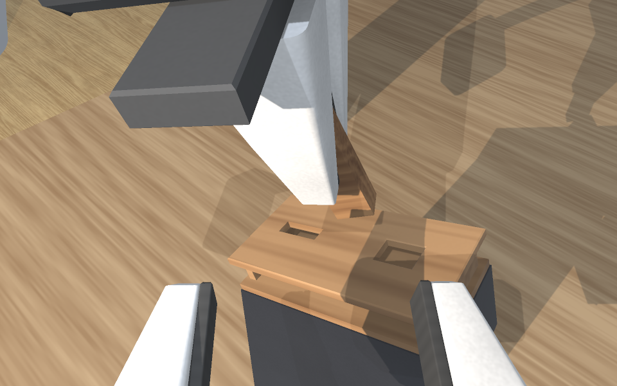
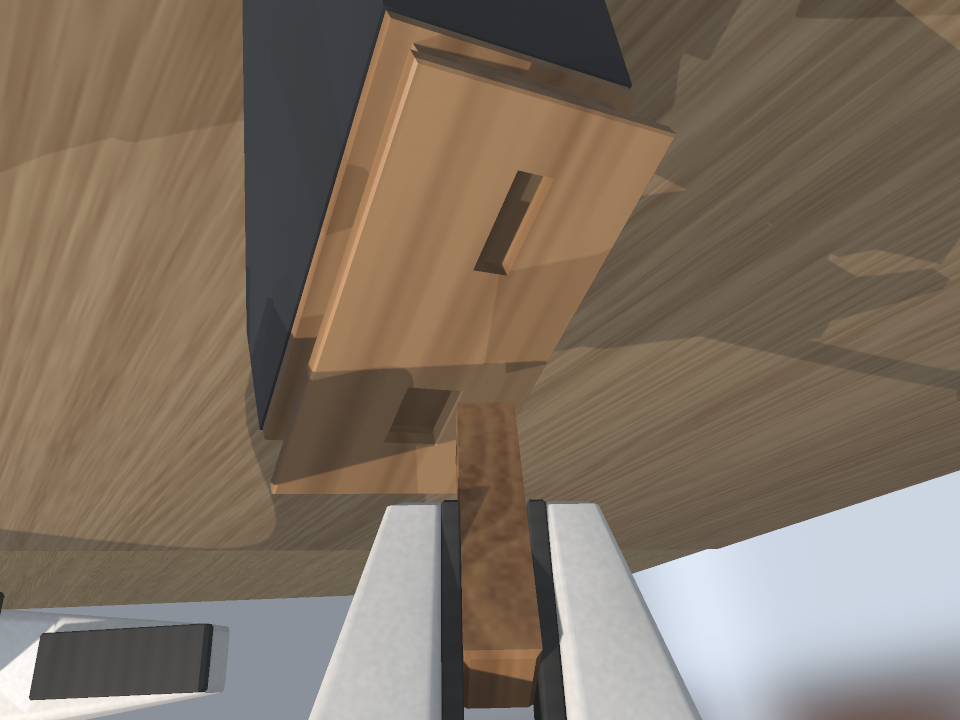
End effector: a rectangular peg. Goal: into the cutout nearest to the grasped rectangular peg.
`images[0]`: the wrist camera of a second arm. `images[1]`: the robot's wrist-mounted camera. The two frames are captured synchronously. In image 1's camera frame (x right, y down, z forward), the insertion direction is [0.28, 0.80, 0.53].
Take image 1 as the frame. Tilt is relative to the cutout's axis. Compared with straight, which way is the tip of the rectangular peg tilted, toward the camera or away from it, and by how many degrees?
Away from the camera, 13°

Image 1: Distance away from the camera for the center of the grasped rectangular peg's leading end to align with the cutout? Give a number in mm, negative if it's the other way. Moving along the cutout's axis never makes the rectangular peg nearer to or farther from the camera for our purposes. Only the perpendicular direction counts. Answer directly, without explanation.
-8.5

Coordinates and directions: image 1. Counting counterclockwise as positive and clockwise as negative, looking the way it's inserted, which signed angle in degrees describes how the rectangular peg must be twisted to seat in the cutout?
-20°

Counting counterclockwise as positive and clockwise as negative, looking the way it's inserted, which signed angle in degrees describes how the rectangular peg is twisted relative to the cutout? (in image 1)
20°
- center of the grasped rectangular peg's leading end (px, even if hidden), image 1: [357, 207]
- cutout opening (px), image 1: [398, 253]
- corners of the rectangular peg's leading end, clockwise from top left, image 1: [343, 201], [374, 197], [372, 215], [340, 218]
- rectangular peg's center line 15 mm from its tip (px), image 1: [339, 175]
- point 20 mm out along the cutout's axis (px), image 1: [385, 198]
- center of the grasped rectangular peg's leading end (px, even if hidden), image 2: [483, 428]
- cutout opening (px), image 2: [422, 418]
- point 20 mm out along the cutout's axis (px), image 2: [457, 520]
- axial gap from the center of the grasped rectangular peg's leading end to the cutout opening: 13.1 mm
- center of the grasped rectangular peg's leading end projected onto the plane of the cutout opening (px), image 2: [457, 366]
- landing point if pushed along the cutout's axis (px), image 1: [367, 241]
